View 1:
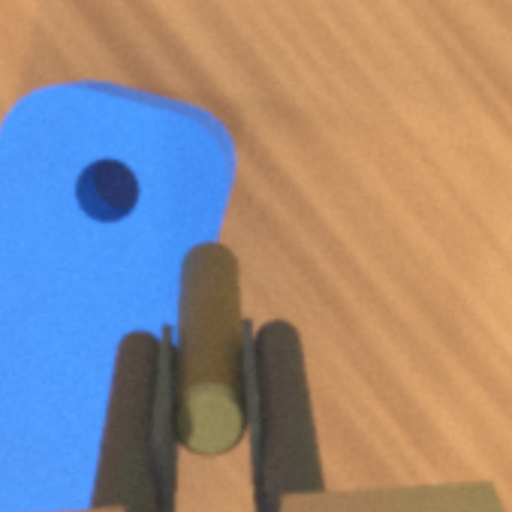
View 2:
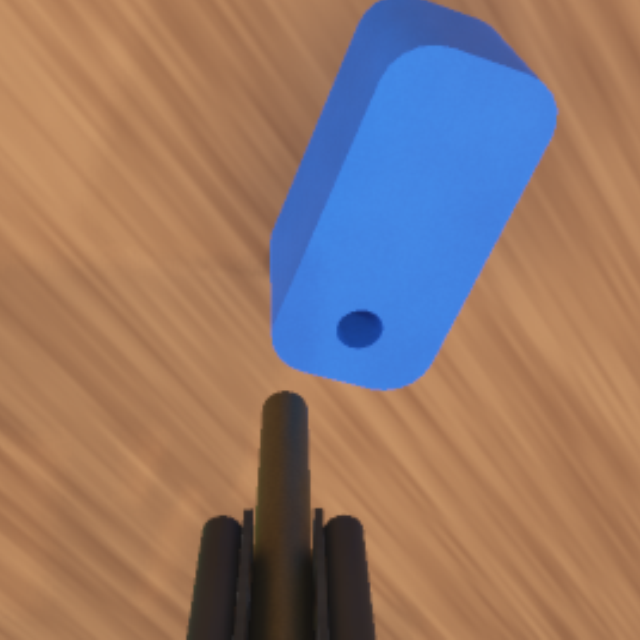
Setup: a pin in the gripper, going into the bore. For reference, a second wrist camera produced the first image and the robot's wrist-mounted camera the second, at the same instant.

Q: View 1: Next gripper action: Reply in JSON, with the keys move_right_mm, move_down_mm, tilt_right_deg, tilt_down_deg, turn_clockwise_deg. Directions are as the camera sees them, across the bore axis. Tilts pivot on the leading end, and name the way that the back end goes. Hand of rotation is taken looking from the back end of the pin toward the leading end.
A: {"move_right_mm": -15.1, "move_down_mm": -6.3, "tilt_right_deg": -3, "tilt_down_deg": -10, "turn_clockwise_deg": 0}
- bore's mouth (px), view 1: (107, 190)
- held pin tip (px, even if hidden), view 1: (209, 268)
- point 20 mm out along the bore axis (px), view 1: (86, 207)
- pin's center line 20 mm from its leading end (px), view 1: (209, 330)
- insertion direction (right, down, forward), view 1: [0.06, -0.01, 1.00]
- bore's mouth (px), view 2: (359, 329)
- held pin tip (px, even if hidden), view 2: (285, 409)
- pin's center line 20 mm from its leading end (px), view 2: (283, 514)
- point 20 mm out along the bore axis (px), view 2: (374, 415)
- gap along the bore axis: 25.4 mm
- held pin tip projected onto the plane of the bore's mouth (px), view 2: (280, 297)
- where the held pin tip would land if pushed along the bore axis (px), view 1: (220, 239)
